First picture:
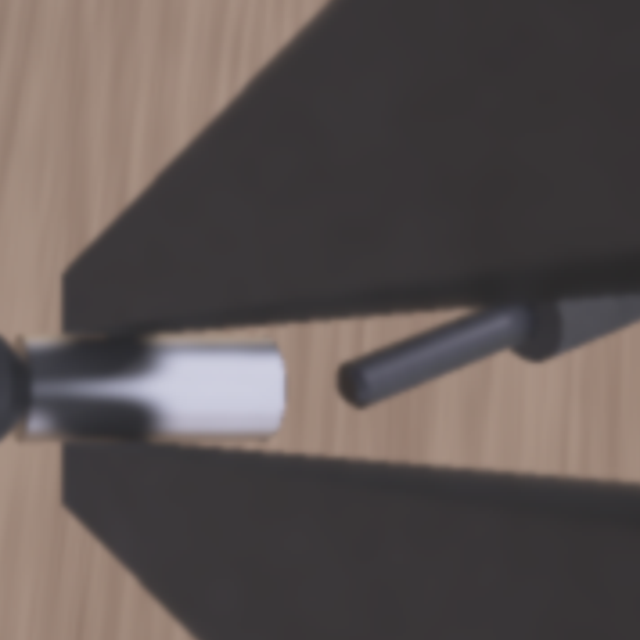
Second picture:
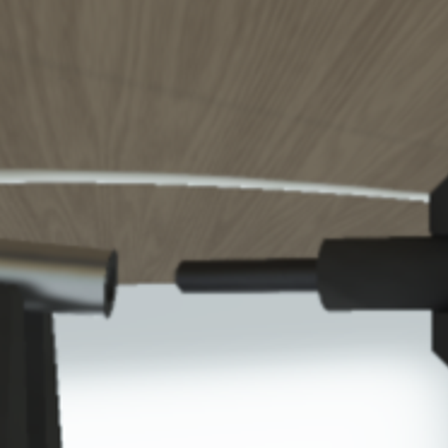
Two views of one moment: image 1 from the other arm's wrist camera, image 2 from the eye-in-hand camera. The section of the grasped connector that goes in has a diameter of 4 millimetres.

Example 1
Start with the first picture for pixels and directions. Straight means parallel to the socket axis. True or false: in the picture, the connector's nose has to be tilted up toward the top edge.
True

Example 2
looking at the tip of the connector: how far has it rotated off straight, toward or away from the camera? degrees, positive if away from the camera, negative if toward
-7°

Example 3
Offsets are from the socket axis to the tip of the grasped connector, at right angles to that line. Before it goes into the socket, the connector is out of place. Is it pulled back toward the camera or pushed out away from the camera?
Pushed out
